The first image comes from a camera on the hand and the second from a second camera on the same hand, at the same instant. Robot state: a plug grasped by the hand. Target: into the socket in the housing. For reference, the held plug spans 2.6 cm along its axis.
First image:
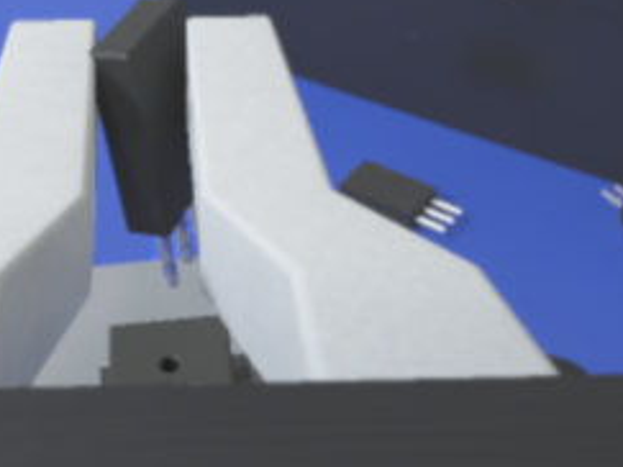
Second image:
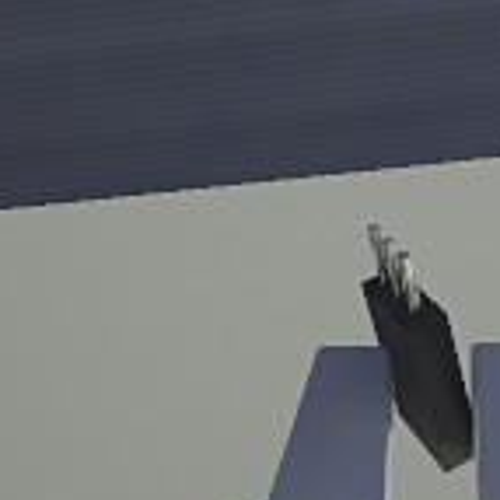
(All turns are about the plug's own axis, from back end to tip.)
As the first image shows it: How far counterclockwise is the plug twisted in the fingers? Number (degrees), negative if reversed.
-27
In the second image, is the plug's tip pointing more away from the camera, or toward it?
Toward
